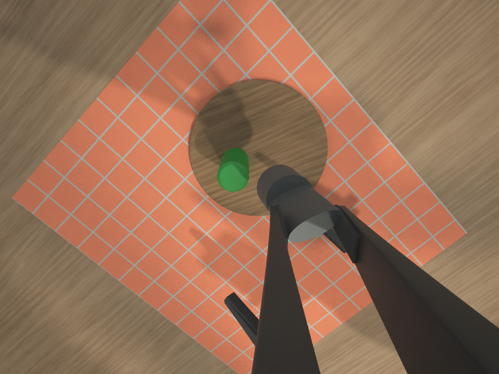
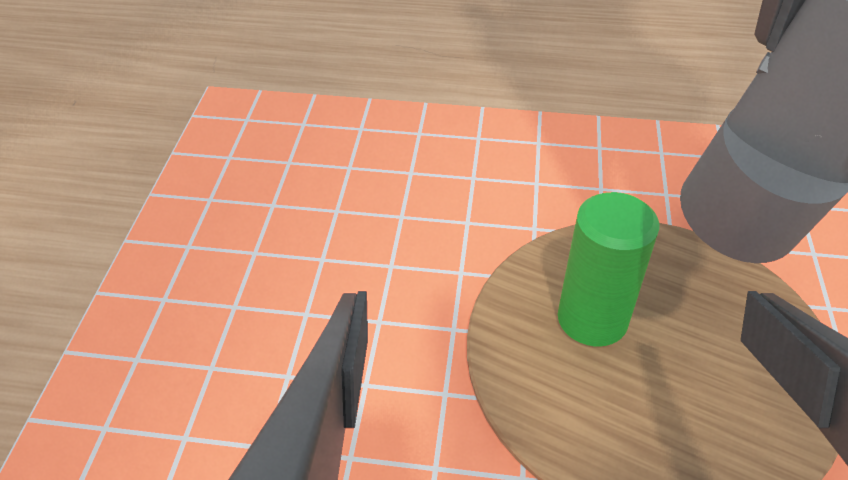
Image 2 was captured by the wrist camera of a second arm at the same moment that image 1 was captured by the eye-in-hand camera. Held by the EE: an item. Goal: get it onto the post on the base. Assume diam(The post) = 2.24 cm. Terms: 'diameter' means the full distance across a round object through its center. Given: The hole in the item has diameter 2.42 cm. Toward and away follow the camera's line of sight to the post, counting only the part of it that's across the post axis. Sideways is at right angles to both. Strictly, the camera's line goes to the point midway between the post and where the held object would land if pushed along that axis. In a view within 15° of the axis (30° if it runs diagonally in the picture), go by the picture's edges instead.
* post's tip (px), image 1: [232, 177]
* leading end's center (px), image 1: [278, 186]
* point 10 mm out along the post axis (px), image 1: [232, 182]
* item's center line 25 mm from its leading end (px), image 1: [291, 200]
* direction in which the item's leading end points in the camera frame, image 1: [-0.21, -0.31, 0.93]
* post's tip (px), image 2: [619, 215]
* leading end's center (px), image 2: [738, 212]
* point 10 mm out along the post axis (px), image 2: [626, 188]
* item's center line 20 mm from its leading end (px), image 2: [783, 156]
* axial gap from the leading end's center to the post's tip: 23.2 mm
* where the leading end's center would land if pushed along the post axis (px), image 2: [711, 277]
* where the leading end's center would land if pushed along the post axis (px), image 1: [275, 175]
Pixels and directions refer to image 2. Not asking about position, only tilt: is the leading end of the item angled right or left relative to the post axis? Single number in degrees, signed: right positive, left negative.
-11
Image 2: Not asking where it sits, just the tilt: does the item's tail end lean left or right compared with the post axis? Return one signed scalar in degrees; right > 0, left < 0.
11
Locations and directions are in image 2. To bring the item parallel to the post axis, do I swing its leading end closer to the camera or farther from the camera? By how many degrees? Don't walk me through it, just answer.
5° closer
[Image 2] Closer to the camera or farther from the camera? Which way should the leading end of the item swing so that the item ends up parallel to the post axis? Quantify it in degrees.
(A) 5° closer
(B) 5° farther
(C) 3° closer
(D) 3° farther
A
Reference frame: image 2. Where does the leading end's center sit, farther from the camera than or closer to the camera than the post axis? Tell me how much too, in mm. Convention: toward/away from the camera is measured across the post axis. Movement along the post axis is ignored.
12.4 mm closer
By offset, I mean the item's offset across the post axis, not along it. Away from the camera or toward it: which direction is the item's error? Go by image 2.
Toward the camera.
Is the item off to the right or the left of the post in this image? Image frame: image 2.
The right
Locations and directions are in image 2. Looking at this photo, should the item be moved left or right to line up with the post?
It should be moved left.
